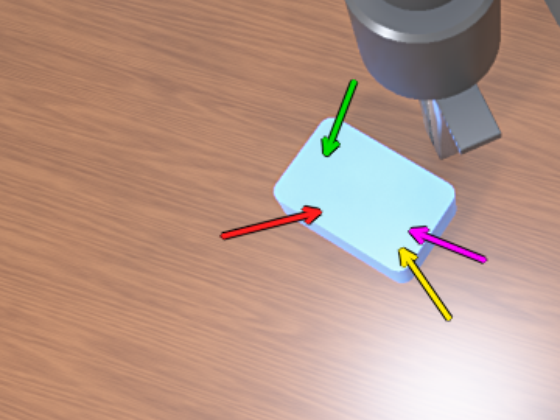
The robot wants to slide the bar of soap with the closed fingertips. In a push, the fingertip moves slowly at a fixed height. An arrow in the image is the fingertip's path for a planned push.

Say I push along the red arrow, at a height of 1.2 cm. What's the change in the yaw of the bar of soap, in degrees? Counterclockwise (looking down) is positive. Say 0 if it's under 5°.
-7
